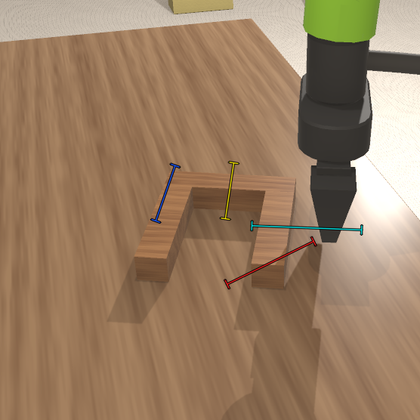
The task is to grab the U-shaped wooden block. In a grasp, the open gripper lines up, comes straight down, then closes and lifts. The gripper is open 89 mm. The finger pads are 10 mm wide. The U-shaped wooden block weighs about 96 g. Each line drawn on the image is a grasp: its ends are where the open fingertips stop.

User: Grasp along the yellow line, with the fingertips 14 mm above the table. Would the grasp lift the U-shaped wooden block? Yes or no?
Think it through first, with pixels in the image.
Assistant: Open fingertips: (225, 218) and (233, 162)
Way in: clear.
The fingers overlap it by 8 mm from their tips.
Width at the pads: 24 mm
Once gripped, the pads press on it head-on.
Weight: about 96 g
Center of mass: (224, 218), 40 mm horizontally from the middle of where it's gripped
The pads can hold that.
Answer: Yes
